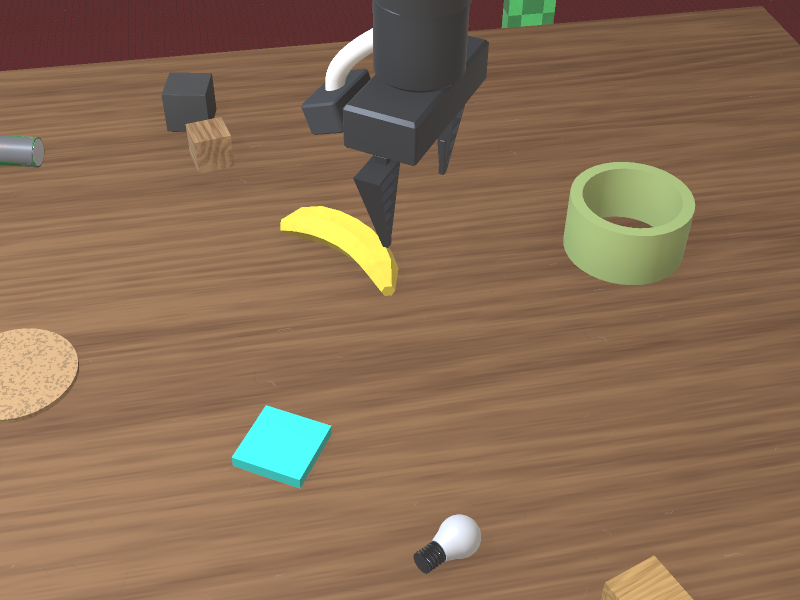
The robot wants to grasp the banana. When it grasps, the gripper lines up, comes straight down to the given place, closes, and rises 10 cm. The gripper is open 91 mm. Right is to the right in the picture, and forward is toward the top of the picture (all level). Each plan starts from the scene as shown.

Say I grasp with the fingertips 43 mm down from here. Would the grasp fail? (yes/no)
yes

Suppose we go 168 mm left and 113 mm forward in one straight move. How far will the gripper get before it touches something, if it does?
All the way

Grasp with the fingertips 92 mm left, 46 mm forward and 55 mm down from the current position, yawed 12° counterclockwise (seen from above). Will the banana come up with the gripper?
Yes.
